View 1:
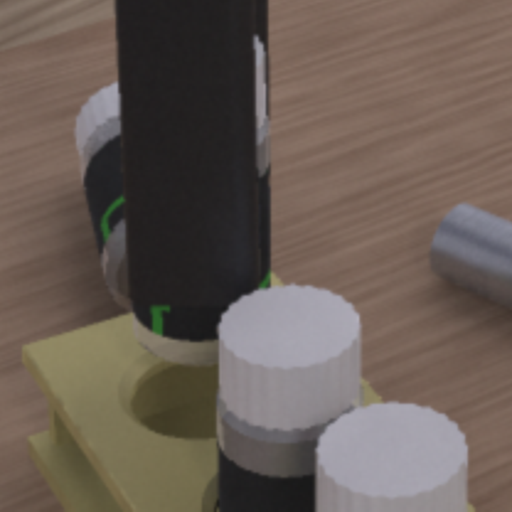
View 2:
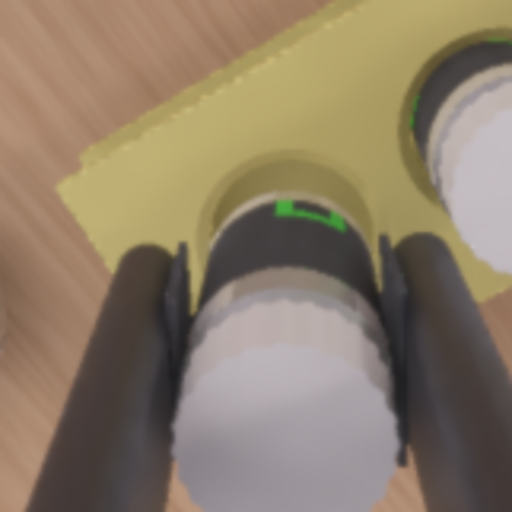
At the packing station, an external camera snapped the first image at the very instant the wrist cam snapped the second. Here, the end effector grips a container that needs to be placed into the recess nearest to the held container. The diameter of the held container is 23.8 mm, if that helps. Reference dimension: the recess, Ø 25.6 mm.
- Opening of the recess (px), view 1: [203, 386]
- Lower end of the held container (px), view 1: [203, 331]
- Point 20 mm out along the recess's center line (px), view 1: [201, 292]
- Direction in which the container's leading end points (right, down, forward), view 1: [-0.05, 0.90, 0.43]
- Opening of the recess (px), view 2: [291, 243]
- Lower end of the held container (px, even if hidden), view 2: [290, 267]
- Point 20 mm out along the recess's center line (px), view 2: [290, 287]
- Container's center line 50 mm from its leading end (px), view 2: [285, 421]
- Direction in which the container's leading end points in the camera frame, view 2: [0.02, -0.33, 0.94]
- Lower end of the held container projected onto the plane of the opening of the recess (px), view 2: [290, 242]
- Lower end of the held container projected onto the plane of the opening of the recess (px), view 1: [204, 385]
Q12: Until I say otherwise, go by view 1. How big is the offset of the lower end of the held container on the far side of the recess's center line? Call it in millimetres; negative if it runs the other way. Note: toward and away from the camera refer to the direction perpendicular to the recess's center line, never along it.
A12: +0.1
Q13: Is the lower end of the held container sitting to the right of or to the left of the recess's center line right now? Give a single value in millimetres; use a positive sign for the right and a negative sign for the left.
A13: +0.2
